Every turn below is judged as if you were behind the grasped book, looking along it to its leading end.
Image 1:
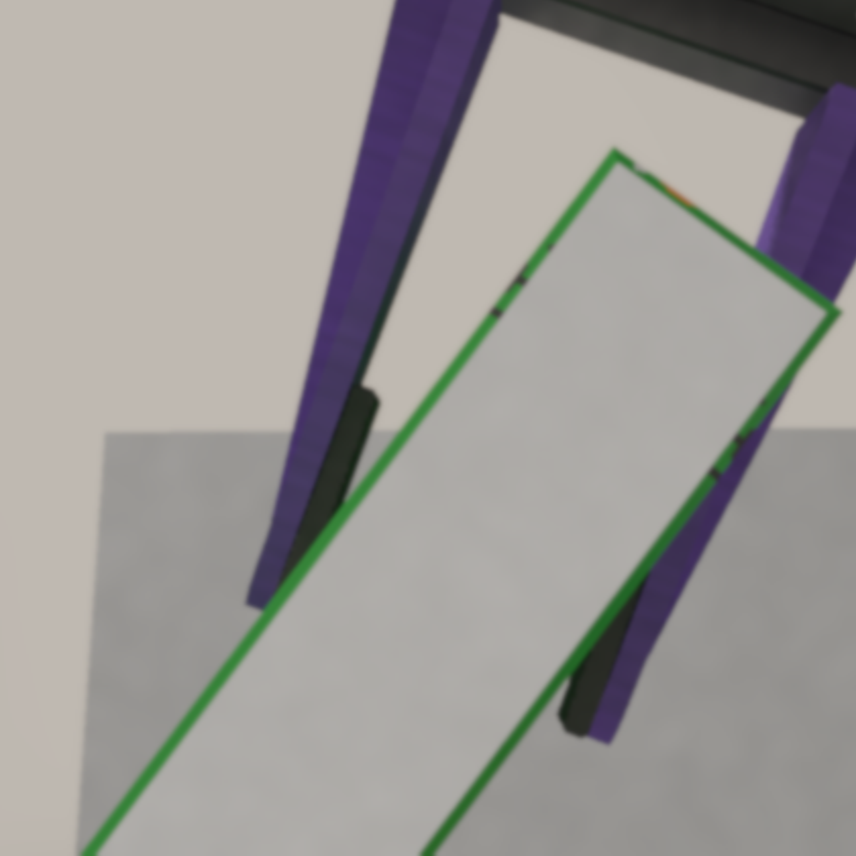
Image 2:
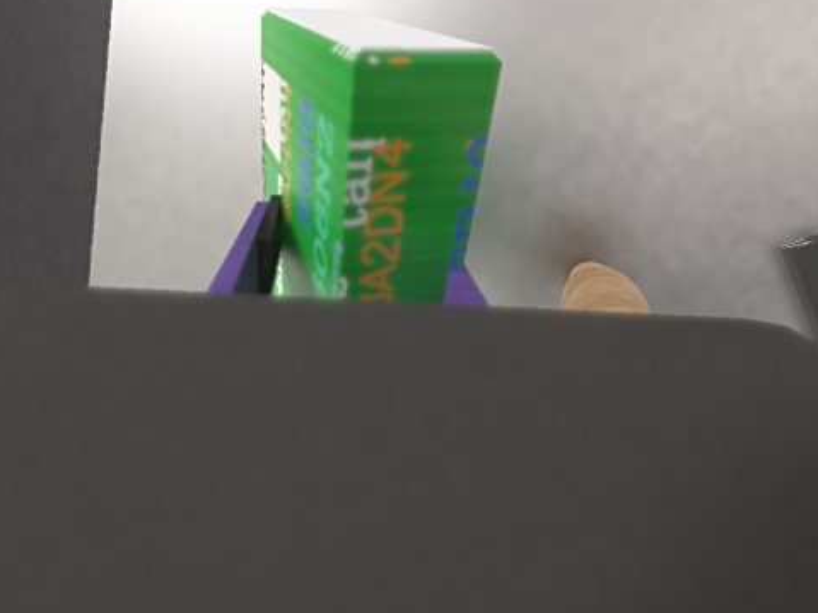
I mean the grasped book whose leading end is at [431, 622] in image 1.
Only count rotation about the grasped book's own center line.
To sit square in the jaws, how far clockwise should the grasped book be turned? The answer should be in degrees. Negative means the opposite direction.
+16
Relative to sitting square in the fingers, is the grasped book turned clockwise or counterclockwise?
Counterclockwise
